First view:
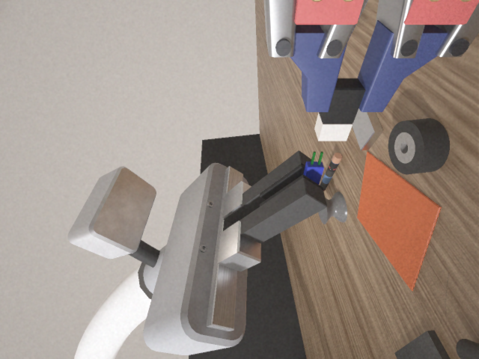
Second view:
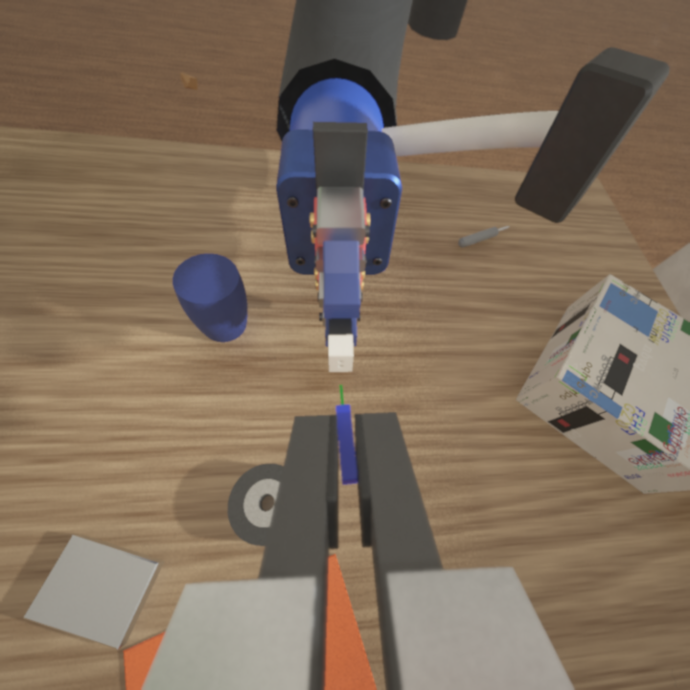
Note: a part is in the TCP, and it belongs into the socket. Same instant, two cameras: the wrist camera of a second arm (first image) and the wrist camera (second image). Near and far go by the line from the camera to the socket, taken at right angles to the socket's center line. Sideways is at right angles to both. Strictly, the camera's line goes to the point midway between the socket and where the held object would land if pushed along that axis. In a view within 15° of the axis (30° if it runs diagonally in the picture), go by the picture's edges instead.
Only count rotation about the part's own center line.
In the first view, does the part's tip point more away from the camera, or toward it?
Toward
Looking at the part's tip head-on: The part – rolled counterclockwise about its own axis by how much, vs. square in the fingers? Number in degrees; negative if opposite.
0
